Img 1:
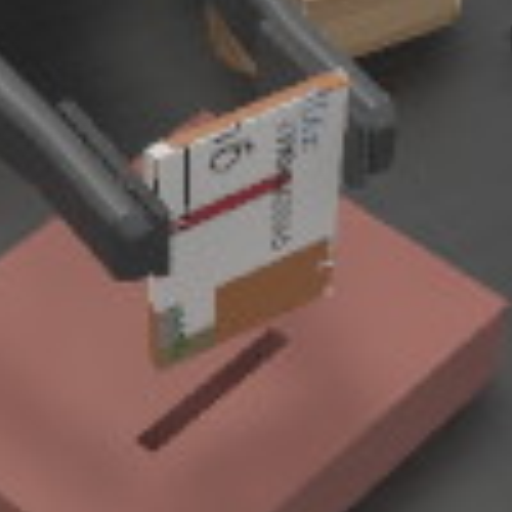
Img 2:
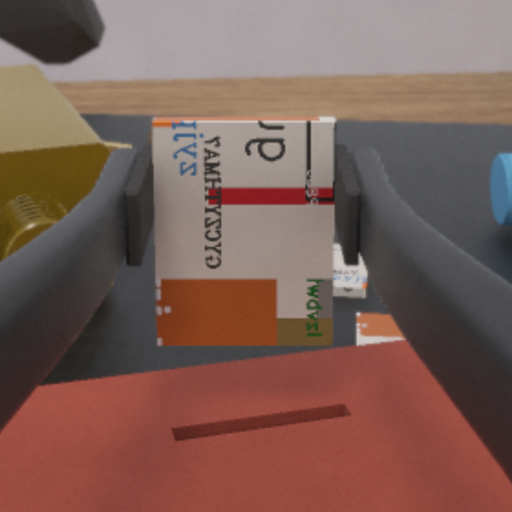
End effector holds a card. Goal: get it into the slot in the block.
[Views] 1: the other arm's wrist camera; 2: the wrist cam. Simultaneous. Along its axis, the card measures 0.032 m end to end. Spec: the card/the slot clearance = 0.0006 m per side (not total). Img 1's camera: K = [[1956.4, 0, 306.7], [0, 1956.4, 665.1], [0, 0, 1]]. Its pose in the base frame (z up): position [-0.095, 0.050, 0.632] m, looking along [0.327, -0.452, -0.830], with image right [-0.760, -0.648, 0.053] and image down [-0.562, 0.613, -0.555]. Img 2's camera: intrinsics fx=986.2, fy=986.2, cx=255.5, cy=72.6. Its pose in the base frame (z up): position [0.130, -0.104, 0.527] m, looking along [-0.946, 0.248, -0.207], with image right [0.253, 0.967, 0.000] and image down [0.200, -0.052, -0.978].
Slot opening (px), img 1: [214, 389]
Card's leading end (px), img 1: [241, 327]
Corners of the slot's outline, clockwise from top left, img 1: [133, 439], [271, 327], [291, 340], [153, 454]
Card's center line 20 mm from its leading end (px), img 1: [246, 199]
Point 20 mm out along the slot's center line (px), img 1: [216, 270]
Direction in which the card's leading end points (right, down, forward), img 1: [-0.05, 0.56, 0.83]
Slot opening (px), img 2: [262, 421]
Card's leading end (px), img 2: [244, 343]
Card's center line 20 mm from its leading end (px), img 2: [244, 205]
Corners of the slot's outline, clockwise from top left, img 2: [171, 428], [344, 403], [352, 415], [175, 441]
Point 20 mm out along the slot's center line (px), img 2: [262, 287]
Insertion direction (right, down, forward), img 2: [0.00, 0.98, 0.21]
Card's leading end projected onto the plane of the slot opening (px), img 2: [245, 414]
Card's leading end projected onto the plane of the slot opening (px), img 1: [239, 390]
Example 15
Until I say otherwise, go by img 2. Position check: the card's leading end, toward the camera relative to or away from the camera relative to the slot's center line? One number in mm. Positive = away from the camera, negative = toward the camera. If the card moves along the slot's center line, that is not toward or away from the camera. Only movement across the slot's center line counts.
1.8
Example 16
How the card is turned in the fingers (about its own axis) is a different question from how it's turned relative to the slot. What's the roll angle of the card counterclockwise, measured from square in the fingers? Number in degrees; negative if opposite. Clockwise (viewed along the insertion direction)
0
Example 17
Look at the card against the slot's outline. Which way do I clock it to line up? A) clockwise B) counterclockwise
B
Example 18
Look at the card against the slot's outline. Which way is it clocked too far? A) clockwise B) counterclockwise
A
